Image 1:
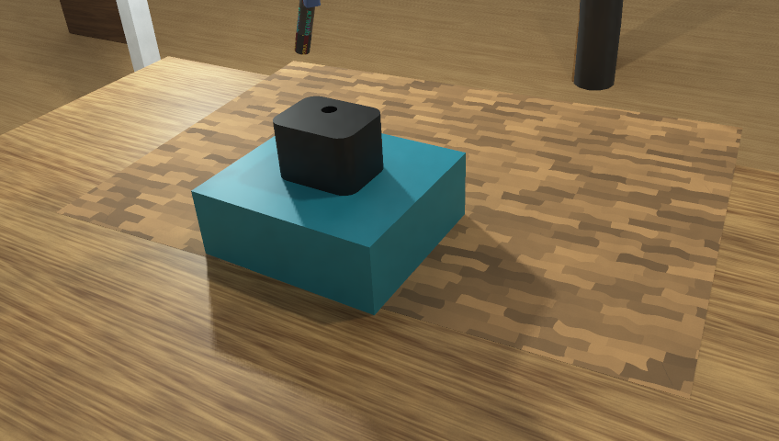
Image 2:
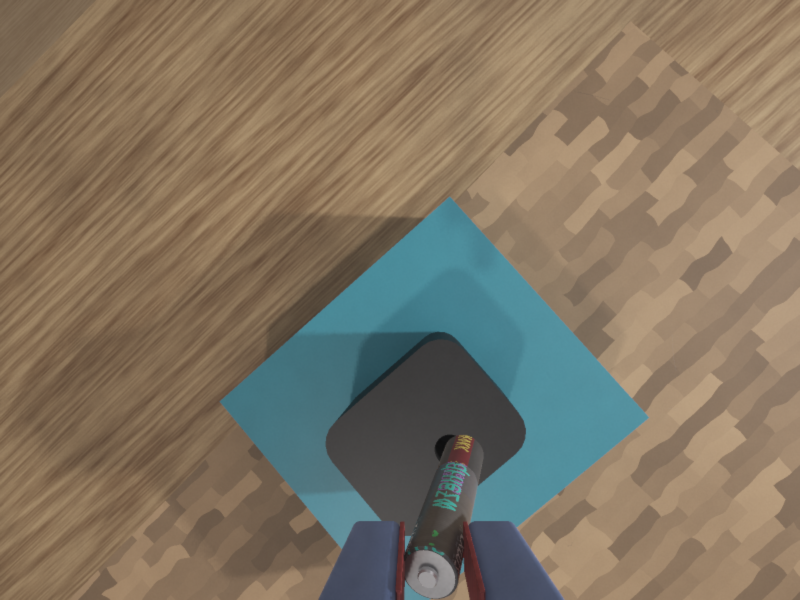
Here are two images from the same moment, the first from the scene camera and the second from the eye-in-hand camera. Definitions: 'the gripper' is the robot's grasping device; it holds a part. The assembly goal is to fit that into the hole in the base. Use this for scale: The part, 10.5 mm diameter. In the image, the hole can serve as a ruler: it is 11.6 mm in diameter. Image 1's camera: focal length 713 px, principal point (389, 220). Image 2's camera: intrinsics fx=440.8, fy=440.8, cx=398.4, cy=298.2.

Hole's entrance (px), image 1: (329, 109)
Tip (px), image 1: (301, 51)
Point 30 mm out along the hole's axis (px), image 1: (325, 69)
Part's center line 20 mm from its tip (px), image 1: (305, 24)
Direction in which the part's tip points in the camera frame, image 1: [-0.18, 0.73, 0.66]
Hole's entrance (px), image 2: (450, 450)
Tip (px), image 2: (464, 452)
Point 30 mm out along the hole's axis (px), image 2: (453, 482)
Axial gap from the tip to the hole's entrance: 44.7 mm
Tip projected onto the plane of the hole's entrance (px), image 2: (456, 411)
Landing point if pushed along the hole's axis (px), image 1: (309, 111)

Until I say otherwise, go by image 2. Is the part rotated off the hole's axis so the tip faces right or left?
Right

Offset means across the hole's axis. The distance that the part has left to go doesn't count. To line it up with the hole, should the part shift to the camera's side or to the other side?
the other side

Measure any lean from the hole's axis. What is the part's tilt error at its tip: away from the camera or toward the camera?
The tip is off by 8° toward the camera.

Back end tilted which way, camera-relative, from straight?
Away from the camera.

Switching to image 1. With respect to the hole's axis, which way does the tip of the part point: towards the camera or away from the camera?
Away

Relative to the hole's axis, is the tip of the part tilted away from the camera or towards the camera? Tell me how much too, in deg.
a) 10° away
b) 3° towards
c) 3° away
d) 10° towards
a
